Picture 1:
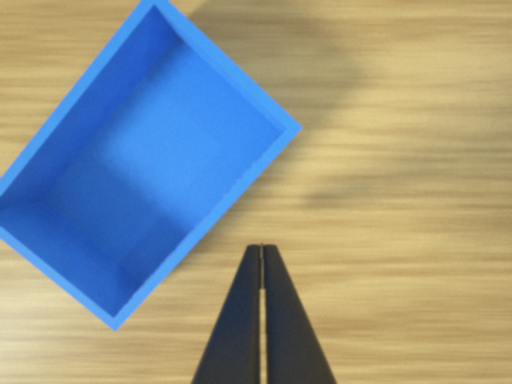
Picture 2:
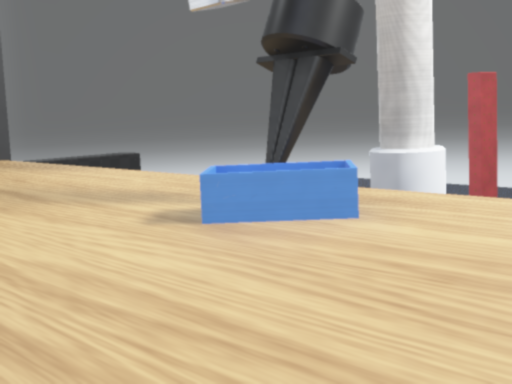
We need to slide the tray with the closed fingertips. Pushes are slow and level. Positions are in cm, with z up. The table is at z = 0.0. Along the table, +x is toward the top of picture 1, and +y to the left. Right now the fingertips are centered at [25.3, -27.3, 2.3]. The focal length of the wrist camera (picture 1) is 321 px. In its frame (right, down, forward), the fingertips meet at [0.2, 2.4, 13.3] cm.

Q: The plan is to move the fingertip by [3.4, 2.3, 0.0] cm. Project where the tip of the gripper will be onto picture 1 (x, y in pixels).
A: [203, 165]

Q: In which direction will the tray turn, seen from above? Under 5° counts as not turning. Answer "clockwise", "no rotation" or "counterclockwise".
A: counterclockwise
